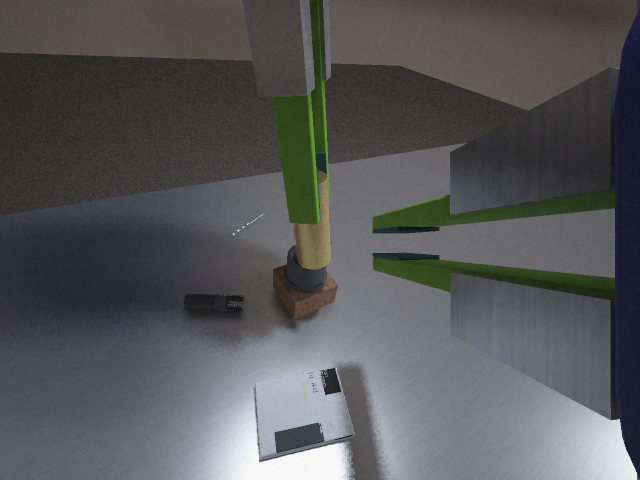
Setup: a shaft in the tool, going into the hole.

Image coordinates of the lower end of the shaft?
(314, 258)
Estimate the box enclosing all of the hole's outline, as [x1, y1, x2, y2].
[292, 245, 323, 266]
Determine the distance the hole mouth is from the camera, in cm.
26.3 cm
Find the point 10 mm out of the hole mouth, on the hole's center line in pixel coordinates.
(308, 247)
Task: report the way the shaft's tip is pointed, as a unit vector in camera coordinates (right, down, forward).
[0.05, 0.81, 0.59]
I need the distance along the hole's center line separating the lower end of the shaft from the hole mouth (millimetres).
12.4
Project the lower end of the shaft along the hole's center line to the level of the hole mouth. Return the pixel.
(312, 269)
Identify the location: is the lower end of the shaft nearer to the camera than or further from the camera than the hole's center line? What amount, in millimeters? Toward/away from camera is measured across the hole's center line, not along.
16.1 mm nearer
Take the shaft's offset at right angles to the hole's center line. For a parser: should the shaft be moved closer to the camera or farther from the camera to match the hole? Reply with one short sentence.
It should be moved farther from the camera.
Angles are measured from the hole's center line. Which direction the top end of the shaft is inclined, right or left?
It is inclined to the left.
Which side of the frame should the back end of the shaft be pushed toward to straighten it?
Right
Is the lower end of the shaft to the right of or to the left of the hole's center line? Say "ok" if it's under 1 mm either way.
right
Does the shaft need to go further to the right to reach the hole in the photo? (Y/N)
N
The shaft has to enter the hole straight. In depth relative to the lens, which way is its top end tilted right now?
Away from the lens
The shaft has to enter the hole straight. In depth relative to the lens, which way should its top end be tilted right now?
Toward the lens
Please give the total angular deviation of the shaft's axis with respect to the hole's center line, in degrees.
10.6
